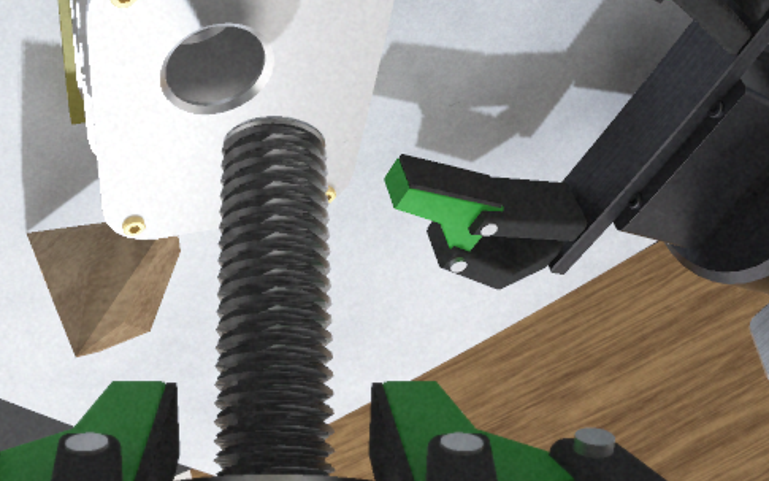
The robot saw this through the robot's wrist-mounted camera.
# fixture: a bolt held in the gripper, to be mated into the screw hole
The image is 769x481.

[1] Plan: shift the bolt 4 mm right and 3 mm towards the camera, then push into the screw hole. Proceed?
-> No. That move goes the wrong way. Tilt the bolt's tail end 19 degrees right and 9 degrees towards the camera, pivoting on its tip. Shift the bolt 4 mm left and 3 mm towards the camera. Then push it straight in.
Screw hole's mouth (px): (217, 70)
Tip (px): (274, 142)
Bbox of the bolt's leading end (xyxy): [226, 115, 322, 166]
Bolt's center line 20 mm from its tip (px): (274, 264)
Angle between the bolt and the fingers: 54 degrees
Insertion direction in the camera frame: [-0.28, -0.79, 0.55]
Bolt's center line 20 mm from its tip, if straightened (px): (315, 244)
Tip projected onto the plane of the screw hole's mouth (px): (246, 74)
